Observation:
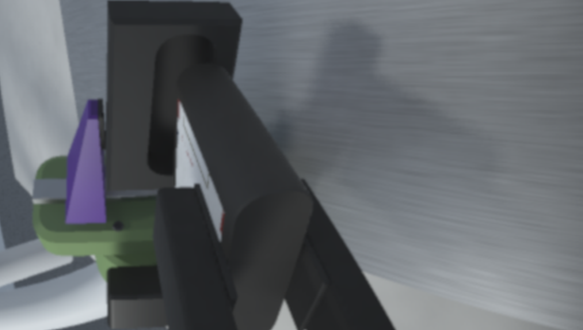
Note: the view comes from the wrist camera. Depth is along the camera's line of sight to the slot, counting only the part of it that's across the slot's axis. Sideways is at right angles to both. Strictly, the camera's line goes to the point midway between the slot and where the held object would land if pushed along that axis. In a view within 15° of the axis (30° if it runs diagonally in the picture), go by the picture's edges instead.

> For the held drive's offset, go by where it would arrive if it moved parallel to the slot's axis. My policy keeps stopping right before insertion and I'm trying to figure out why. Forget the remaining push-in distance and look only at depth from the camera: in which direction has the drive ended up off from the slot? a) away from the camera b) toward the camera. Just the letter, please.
a

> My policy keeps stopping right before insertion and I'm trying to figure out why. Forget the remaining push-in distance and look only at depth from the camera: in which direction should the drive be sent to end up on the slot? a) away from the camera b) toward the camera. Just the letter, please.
b

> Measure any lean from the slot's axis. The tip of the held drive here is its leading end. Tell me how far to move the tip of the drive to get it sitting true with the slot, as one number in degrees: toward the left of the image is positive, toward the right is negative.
-3°

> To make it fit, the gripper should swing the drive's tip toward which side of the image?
Right

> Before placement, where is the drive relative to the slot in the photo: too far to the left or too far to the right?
It's too far to the right.

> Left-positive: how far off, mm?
-3.6 mm

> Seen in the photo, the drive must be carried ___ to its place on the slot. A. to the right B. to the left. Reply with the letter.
B

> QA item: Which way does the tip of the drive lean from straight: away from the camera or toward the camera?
The tip leans 6° away from the camera.

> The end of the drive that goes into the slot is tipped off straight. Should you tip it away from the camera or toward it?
toward

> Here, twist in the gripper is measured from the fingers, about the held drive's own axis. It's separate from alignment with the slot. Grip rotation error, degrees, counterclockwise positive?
+4°

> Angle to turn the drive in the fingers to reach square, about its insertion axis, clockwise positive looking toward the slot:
+4°

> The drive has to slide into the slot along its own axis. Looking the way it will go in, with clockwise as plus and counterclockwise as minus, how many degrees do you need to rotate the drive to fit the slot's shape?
+4°

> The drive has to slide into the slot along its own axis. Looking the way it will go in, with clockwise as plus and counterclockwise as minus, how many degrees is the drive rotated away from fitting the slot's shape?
-4°

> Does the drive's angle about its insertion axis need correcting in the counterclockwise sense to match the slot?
No.
